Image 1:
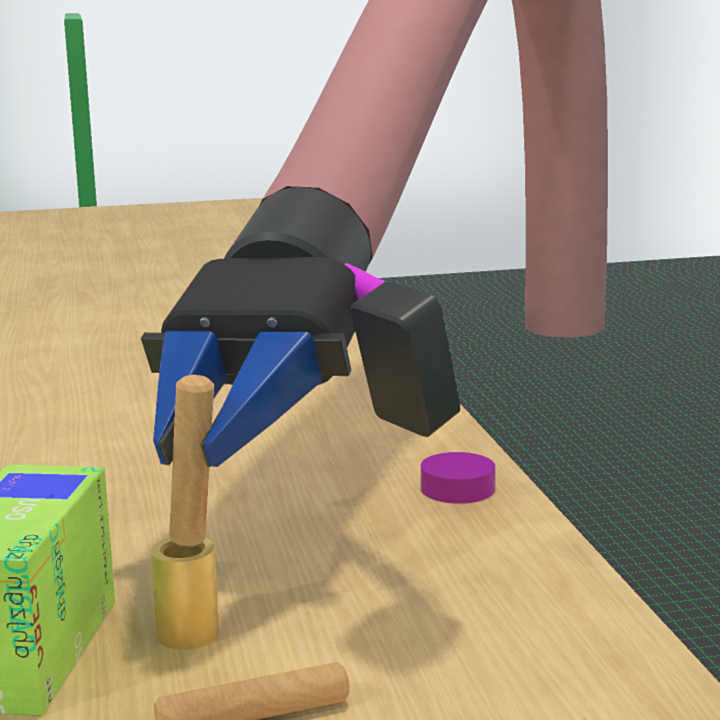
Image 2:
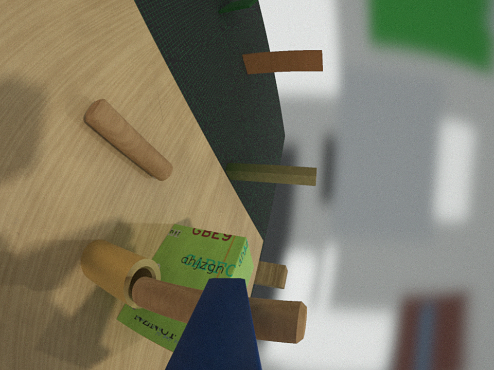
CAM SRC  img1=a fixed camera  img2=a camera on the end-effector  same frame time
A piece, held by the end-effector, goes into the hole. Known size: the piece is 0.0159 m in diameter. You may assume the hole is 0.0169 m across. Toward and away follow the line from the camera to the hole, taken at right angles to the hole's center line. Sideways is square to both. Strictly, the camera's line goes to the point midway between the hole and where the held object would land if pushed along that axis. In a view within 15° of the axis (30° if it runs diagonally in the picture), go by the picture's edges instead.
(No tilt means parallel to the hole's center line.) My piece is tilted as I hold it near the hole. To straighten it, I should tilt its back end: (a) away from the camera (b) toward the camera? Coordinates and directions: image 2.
a
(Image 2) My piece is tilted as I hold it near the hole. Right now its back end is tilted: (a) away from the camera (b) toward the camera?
b
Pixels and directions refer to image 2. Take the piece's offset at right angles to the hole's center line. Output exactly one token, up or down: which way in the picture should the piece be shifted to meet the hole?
up
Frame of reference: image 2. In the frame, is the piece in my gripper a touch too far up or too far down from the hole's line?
down
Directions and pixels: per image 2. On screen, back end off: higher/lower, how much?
Higher, 5°
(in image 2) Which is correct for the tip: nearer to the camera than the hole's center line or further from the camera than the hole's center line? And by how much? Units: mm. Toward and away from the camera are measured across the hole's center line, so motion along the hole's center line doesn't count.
nearer, 2 mm
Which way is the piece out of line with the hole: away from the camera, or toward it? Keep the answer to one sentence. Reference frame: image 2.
It is out of line toward the camera.
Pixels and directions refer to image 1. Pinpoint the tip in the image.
[187, 540]
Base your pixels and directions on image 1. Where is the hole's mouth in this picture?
[182, 548]
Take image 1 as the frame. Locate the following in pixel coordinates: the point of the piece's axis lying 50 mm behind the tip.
[192, 438]
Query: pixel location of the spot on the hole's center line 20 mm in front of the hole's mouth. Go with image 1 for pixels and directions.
[180, 506]
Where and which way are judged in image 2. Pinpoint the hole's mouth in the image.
[143, 284]
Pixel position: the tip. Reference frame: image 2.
[141, 291]
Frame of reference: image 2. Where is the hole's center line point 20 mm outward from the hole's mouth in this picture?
[174, 297]
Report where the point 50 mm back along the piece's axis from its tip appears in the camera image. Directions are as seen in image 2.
[233, 315]
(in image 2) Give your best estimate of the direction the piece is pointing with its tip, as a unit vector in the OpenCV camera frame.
[-0.94, 0.06, 0.34]
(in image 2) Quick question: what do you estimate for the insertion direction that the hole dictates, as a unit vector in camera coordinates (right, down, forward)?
[-0.94, -0.08, 0.32]
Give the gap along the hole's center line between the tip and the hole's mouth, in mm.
2 mm
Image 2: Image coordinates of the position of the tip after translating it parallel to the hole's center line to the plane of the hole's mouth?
[138, 289]
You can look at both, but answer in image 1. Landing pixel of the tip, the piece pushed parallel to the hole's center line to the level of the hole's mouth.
[187, 544]
